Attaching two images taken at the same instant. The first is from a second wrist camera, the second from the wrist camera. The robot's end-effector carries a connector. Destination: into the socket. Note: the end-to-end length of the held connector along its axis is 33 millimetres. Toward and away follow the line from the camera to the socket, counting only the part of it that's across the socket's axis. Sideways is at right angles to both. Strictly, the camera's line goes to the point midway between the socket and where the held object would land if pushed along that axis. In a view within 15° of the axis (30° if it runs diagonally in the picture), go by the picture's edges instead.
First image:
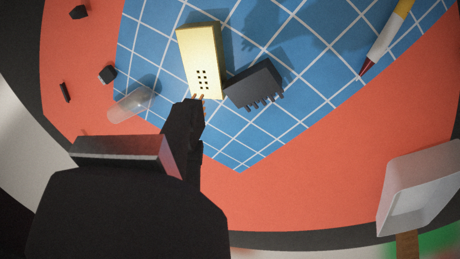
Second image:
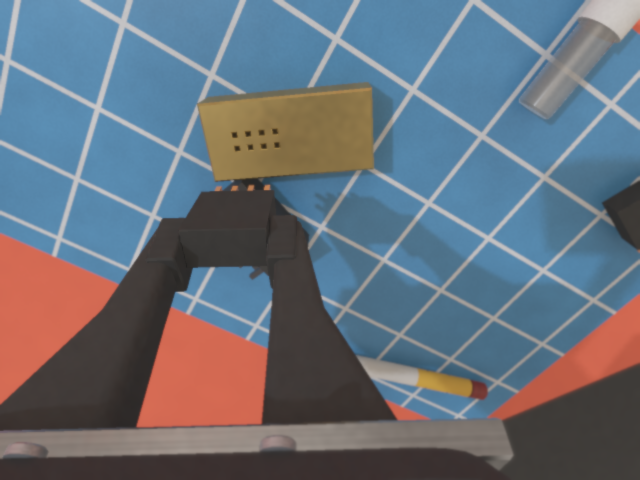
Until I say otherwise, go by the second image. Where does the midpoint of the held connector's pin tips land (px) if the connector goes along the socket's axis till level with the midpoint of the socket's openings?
(258, 165)
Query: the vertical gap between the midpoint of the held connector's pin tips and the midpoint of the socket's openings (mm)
29.4 mm
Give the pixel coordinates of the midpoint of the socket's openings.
(255, 140)
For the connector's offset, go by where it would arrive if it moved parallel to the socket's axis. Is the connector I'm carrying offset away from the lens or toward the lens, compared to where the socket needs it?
It's offset away from the lens.
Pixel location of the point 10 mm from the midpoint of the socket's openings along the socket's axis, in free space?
(251, 148)
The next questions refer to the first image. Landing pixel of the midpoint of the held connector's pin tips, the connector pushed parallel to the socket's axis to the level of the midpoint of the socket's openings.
(214, 81)
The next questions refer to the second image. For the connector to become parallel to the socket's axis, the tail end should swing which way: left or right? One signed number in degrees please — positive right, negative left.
-2
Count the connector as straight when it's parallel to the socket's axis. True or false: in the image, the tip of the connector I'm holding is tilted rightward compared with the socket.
False
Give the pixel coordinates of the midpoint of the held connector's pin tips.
(244, 195)
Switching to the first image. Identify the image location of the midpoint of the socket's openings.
(202, 80)
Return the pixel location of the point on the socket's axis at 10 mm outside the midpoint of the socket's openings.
(197, 87)
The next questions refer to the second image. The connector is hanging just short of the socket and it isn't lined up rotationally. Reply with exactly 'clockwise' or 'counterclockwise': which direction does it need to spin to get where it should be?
counterclockwise
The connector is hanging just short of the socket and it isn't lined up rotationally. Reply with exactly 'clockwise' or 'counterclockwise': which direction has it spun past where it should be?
clockwise
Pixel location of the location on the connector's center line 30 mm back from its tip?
(227, 243)
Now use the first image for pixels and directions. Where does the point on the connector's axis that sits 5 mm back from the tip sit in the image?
(197, 108)
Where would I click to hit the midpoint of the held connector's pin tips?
(200, 104)
